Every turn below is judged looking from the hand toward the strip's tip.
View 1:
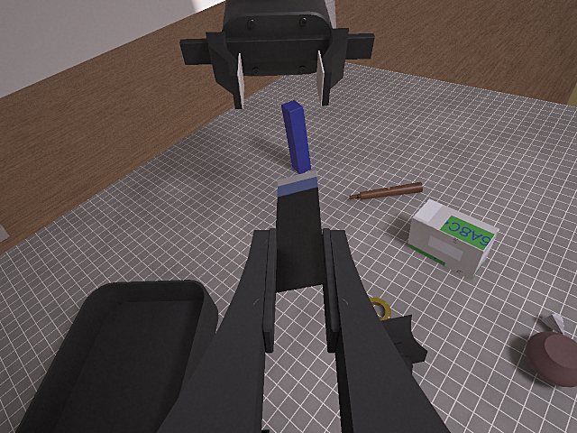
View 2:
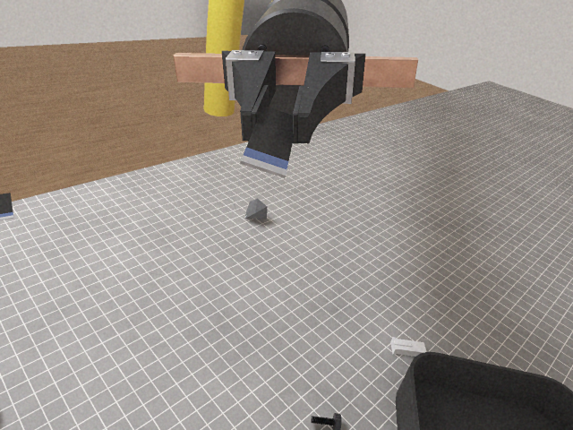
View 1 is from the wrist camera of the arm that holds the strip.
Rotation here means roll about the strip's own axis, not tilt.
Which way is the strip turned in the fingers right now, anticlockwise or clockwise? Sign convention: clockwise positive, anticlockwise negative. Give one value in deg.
-18
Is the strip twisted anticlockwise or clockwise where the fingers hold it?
Anticlockwise
